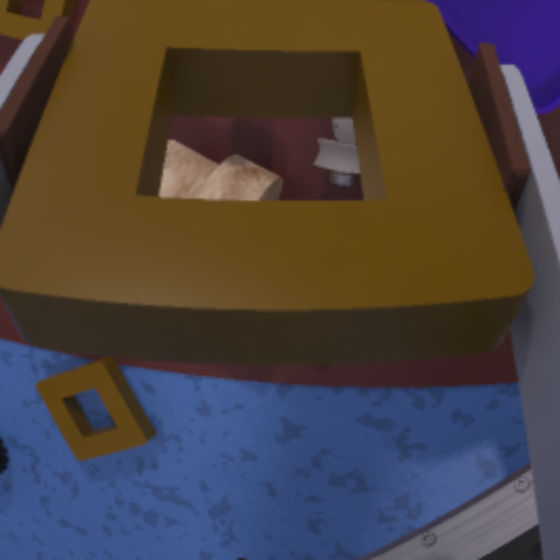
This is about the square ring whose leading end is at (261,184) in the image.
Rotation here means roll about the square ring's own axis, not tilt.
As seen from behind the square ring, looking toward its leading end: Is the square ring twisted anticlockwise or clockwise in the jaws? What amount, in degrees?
anticlockwise, 5°
